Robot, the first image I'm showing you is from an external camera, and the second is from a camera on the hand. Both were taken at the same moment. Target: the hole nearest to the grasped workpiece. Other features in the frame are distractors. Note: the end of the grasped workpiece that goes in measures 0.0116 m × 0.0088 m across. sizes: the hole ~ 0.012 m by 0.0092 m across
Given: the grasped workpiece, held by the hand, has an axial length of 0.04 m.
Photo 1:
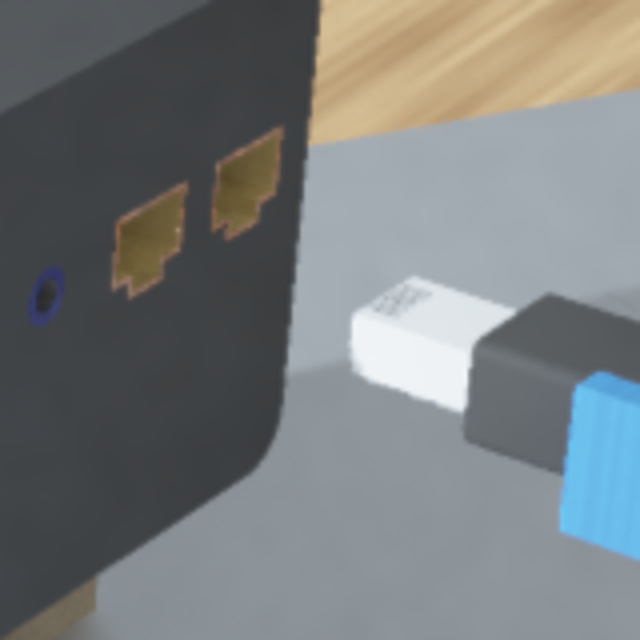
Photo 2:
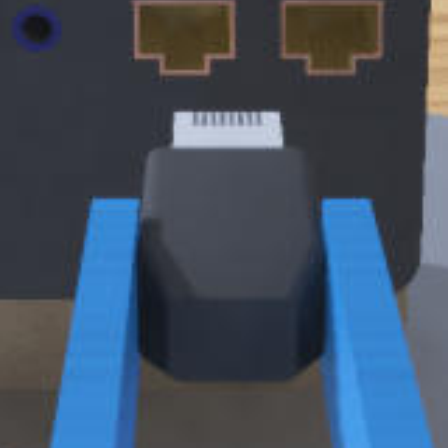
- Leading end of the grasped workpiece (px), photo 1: (379, 323)
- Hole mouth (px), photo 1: (148, 235)
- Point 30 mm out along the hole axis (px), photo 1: (394, 320)
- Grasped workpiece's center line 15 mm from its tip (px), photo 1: (504, 365)
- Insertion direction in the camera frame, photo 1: [-0.80, -0.30, 0.51]
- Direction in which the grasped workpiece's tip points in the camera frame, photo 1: [-0.80, -0.30, 0.52]
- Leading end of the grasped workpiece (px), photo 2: (226, 138)
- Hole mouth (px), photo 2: (184, 29)
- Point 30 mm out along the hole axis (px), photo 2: (180, 124)
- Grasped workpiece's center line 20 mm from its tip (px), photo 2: (229, 223)
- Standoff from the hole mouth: 26 mm
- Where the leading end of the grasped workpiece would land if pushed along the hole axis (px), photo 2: (223, 55)
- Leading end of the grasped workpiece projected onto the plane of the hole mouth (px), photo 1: (172, 251)

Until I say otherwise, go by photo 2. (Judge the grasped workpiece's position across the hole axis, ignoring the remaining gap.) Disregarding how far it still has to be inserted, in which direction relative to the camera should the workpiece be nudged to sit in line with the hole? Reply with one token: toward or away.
toward

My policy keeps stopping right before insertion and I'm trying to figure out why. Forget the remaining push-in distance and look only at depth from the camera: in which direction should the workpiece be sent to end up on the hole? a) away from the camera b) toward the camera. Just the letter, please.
b
